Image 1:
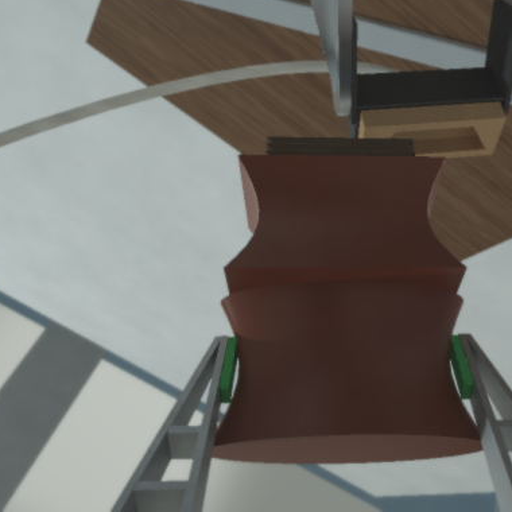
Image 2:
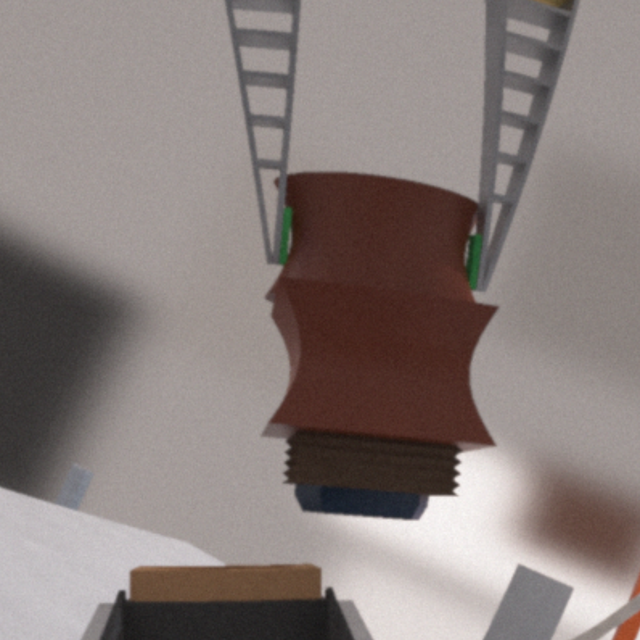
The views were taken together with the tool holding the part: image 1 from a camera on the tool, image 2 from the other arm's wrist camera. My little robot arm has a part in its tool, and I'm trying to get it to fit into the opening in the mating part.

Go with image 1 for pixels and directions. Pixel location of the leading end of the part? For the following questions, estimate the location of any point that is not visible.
(338, 146)
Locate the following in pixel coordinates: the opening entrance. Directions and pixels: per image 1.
(431, 141)
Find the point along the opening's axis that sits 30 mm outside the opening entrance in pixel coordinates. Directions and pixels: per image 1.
(453, 214)
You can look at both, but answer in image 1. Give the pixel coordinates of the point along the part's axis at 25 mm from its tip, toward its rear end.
(341, 214)
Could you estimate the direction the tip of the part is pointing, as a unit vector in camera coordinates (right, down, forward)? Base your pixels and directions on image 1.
[-0.03, -0.77, 0.64]
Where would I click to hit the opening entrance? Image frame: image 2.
(225, 567)
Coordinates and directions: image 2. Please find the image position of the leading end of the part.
(365, 517)
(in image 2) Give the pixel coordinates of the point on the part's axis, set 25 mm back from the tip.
(373, 414)
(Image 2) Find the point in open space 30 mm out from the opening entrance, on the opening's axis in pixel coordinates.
(223, 453)
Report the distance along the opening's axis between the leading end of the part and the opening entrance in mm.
12 mm
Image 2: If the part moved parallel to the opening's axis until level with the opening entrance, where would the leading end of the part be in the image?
(365, 568)
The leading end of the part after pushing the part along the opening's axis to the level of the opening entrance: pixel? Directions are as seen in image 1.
(333, 116)
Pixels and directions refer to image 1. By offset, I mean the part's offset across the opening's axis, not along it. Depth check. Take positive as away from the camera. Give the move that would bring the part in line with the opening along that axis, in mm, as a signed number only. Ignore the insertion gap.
+23
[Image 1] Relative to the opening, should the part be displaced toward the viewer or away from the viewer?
Away from the viewer
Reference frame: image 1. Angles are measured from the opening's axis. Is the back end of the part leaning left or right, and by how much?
Left, 5°
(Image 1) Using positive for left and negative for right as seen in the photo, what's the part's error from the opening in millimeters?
+29 mm
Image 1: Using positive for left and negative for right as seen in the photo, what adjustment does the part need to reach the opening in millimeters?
-29 mm
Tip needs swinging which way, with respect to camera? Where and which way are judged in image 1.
Toward the camera.
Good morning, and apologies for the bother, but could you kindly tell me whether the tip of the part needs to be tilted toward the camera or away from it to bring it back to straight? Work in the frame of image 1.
Toward
